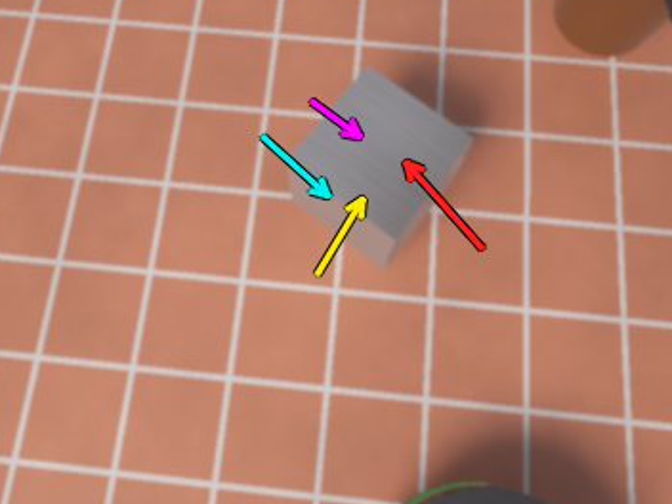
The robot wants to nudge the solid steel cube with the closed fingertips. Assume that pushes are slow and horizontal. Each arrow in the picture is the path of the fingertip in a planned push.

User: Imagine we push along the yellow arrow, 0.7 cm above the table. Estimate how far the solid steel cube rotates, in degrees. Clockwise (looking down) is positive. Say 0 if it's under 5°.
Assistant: 0
